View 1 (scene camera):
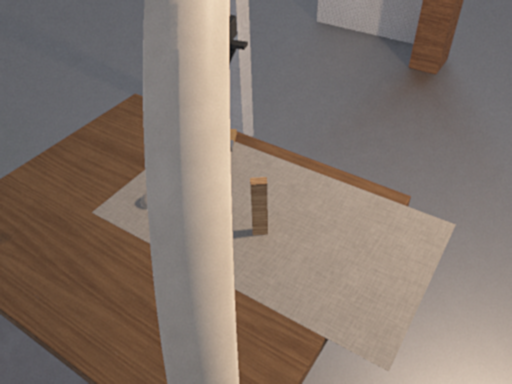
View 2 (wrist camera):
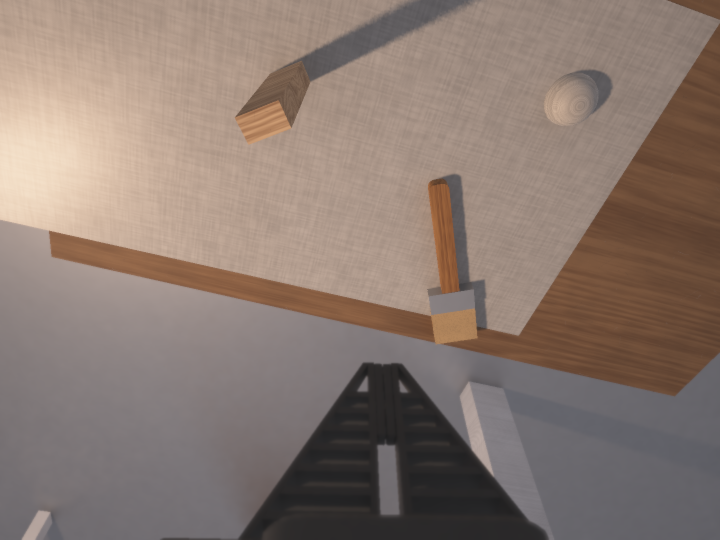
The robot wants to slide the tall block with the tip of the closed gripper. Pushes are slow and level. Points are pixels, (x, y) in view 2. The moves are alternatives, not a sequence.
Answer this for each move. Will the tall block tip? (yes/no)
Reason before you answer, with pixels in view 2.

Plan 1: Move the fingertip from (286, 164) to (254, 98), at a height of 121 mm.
Center of mass: (279, 96)
The push is 121 mm up, and the edge of the base is 9 mm past the center of mass.
Tipping takes table friction over about 0.1, and most tables have more.
Answer: yes

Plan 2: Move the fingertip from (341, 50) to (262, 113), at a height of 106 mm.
Center of mass: (279, 96)
The push is 106 mm up, and the edge of the base is 16 mm past the center of mass.
Tipping takes table friction over about 0.2, and most tables have more.
Answer: yes
